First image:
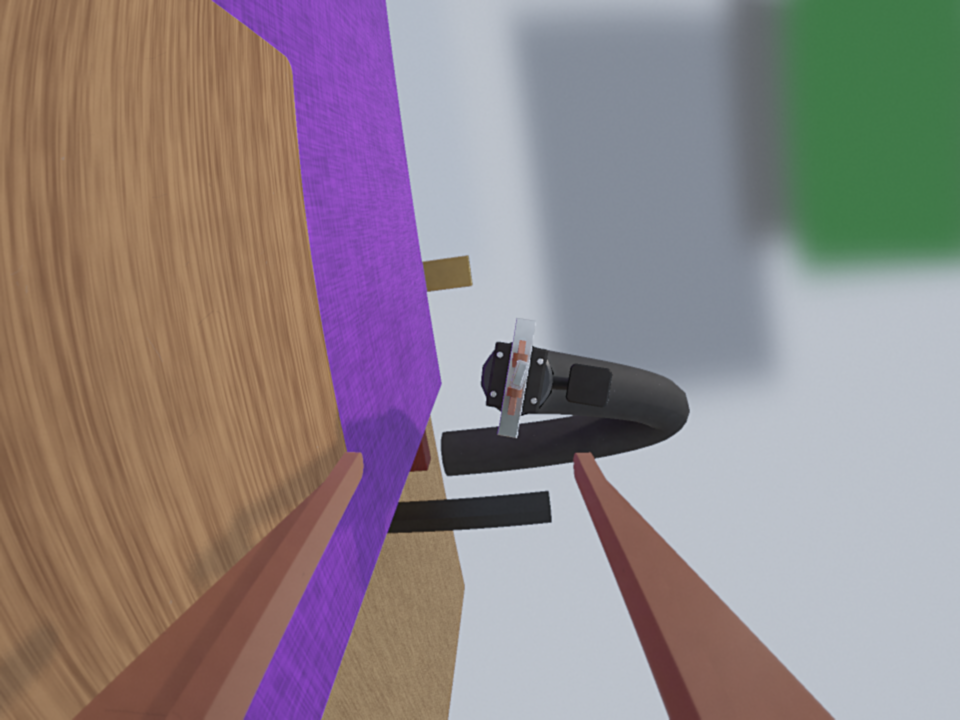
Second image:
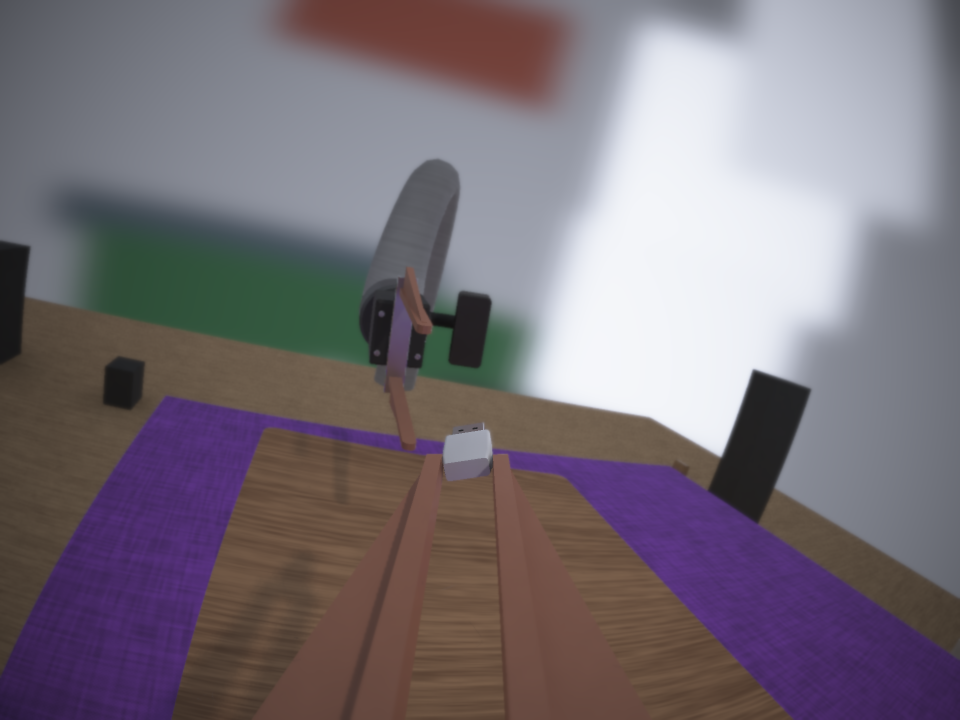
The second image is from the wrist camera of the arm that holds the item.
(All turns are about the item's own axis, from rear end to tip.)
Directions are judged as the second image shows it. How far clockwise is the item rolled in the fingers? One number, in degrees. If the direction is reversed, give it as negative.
-10
